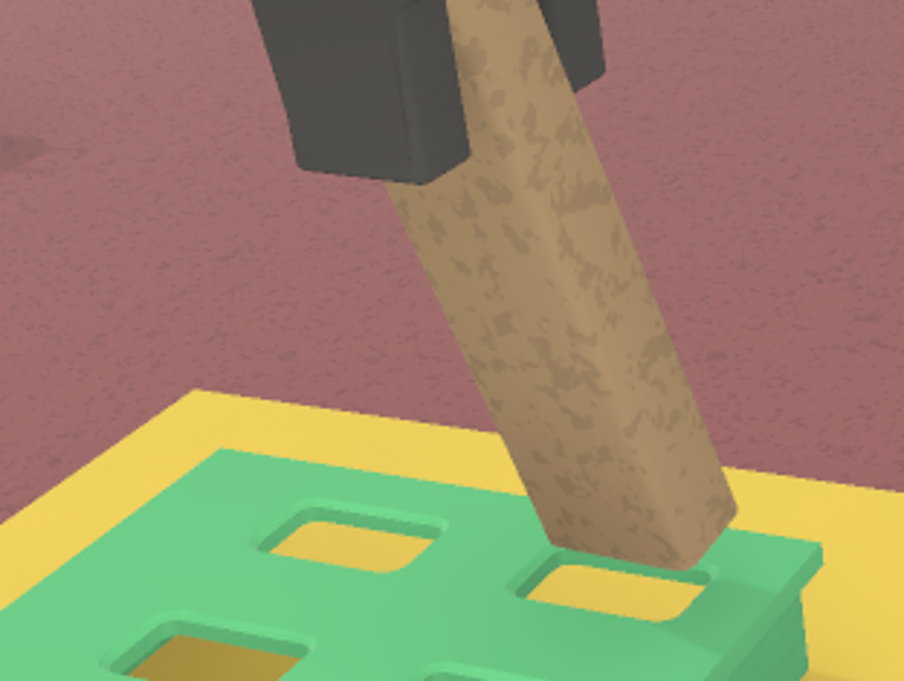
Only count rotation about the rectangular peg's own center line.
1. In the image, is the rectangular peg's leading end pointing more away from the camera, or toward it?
away
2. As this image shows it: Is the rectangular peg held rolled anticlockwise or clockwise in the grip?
clockwise
